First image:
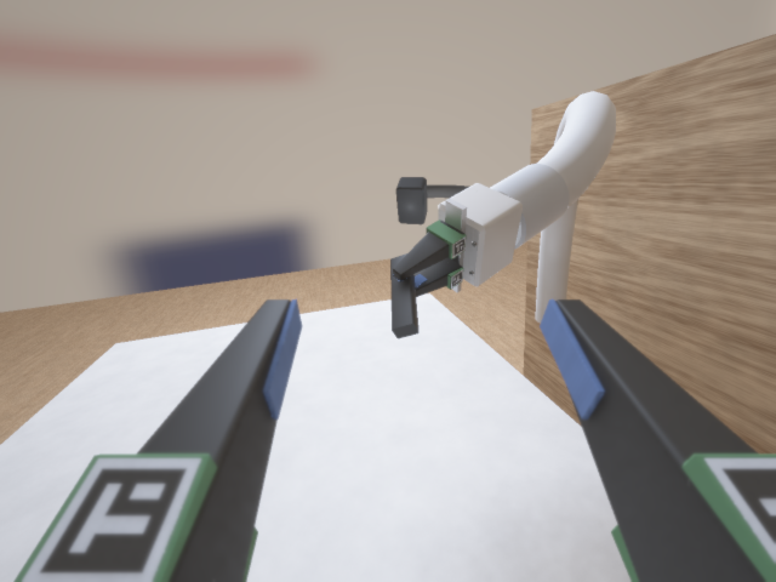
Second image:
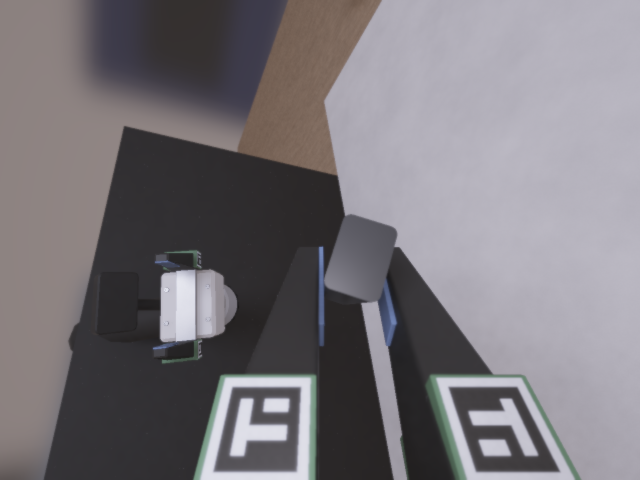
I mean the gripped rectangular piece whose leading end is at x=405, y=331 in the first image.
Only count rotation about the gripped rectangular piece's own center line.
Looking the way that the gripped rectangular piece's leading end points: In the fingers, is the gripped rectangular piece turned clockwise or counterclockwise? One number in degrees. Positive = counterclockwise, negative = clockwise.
-18

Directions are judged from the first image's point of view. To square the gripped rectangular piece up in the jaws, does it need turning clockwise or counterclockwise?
clockwise
